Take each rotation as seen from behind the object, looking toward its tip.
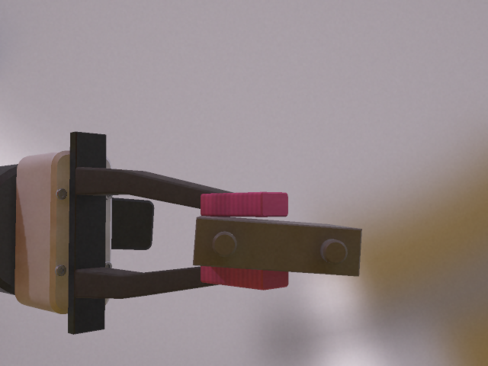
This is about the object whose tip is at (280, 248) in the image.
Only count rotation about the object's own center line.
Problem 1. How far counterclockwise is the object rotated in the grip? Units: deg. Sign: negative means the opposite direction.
4
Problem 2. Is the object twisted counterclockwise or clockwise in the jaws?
counterclockwise
